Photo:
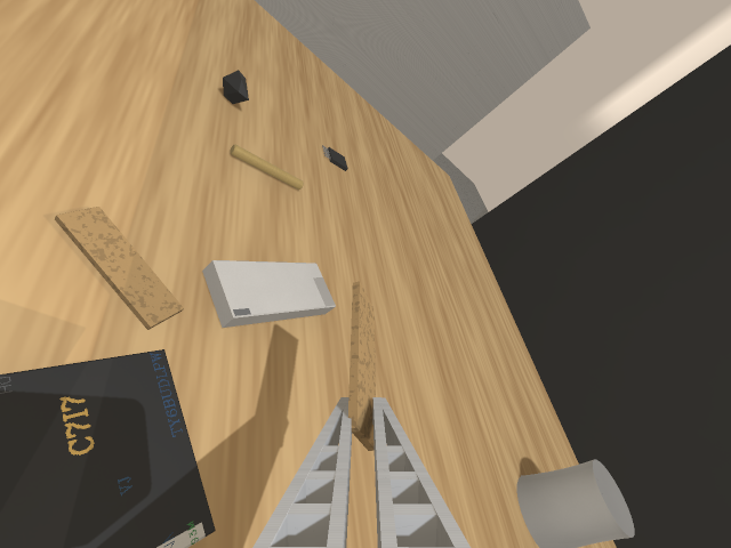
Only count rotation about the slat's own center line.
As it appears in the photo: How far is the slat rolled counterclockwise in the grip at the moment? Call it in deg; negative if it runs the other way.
+19.8

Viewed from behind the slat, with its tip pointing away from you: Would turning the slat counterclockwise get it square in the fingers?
no

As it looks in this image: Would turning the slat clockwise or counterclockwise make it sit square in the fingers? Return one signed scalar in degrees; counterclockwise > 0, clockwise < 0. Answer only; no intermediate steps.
-19.8
